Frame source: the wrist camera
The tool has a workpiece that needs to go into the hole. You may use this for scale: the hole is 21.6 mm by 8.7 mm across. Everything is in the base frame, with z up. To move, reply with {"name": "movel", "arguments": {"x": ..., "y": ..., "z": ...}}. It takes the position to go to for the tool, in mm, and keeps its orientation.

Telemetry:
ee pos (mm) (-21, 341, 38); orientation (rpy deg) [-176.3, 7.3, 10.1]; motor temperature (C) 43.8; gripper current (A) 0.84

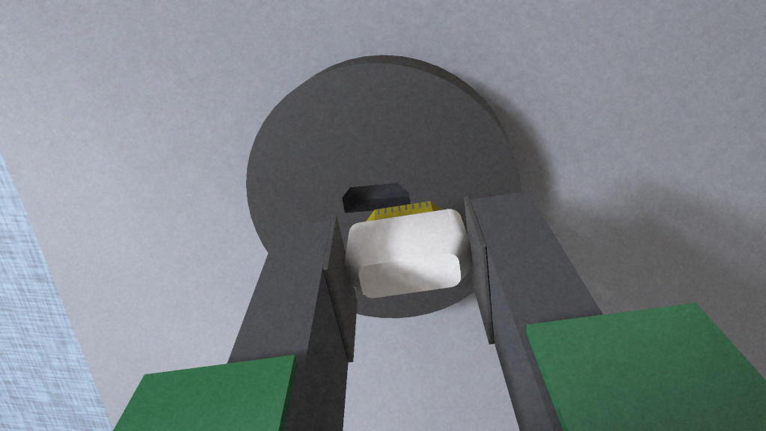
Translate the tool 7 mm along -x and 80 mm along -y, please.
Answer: {"name": "movel", "arguments": {"x": -28, "y": 261, "z": 38}}

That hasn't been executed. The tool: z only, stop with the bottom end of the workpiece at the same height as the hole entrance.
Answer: {"name": "movel", "arguments": {"x": -21, "y": 341, "z": 13}}
